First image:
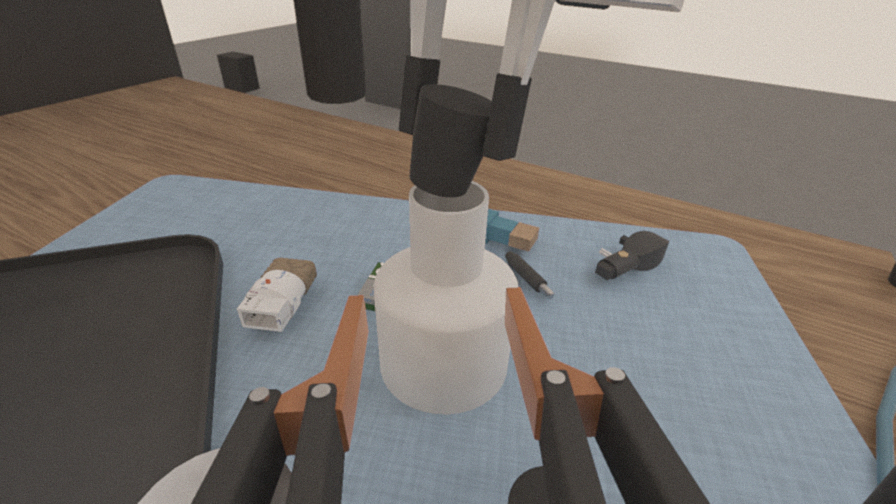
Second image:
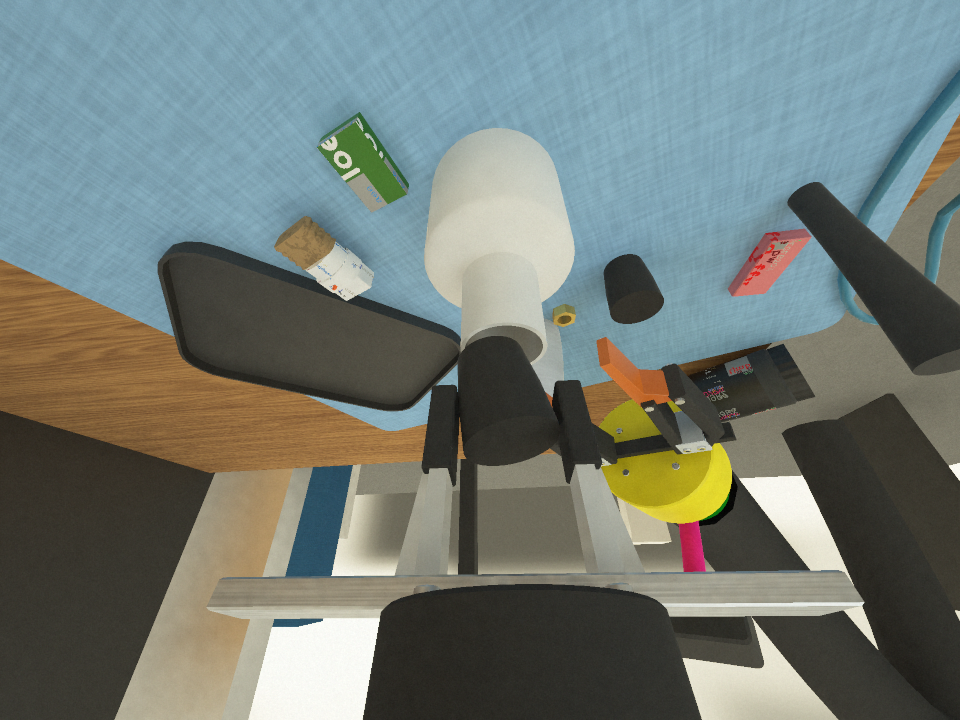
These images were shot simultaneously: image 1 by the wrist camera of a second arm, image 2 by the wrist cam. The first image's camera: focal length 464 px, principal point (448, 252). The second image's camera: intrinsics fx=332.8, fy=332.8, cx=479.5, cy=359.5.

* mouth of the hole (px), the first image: (449, 194)
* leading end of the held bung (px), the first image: (438, 182)
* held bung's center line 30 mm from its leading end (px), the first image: (457, 112)
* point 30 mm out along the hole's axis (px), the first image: (451, 124)
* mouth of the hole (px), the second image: (503, 349)
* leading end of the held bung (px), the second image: (490, 359)
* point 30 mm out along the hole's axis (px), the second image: (508, 423)
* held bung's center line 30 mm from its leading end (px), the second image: (508, 428)
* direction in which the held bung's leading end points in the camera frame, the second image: [-0.18, -0.74, 0.65]
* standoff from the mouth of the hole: 4 mm
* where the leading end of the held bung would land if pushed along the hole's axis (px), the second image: (490, 350)
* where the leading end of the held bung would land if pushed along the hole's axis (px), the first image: (438, 190)

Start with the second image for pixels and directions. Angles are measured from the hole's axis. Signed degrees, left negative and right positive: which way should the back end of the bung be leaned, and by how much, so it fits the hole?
-10°

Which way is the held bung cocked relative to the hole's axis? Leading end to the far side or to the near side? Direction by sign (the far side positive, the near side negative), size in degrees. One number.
8

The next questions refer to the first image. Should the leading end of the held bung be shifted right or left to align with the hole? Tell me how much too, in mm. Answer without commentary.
right, 4 mm

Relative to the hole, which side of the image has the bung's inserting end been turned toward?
Left
